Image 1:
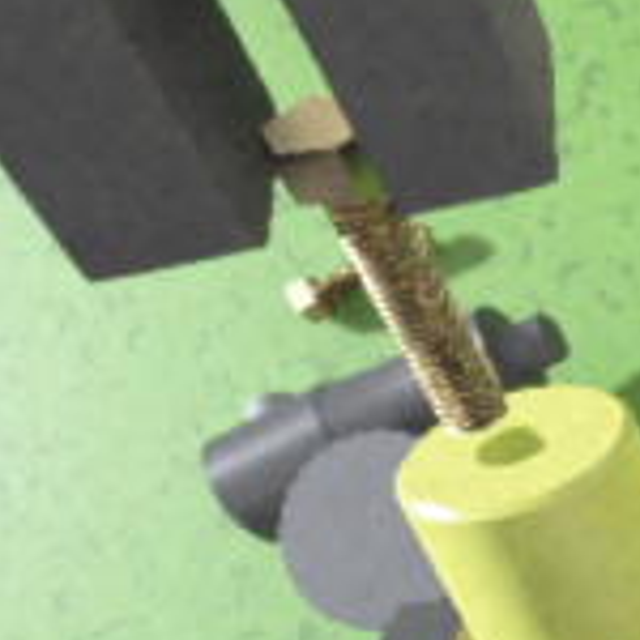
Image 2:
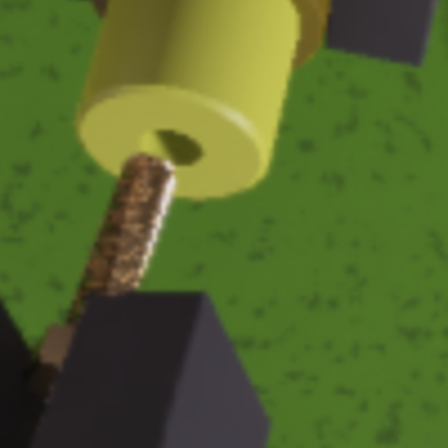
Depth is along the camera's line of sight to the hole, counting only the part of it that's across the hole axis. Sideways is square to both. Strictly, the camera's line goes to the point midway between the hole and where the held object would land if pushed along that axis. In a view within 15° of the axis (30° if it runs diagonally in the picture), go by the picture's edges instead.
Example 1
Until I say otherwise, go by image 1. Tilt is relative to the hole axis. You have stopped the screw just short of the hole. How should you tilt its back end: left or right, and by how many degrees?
Right, 2°
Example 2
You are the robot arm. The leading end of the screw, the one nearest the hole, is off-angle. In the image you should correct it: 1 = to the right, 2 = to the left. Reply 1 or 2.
2
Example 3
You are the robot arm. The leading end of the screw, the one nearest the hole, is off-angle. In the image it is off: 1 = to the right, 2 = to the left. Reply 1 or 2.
1
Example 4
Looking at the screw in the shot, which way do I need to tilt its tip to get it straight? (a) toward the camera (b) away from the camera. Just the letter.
a
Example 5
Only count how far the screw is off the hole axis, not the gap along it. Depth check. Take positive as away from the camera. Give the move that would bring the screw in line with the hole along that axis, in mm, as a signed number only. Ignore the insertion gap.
+2.2
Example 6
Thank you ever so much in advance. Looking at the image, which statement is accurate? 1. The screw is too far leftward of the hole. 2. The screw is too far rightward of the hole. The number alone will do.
1
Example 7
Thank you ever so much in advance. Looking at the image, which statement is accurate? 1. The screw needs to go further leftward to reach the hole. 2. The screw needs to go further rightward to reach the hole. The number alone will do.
2
